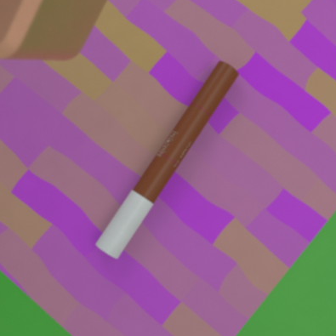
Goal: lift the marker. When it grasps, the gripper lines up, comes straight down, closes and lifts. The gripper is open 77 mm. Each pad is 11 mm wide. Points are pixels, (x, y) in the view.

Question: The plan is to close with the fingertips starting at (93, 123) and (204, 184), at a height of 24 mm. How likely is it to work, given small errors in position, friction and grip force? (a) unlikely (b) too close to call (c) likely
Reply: a
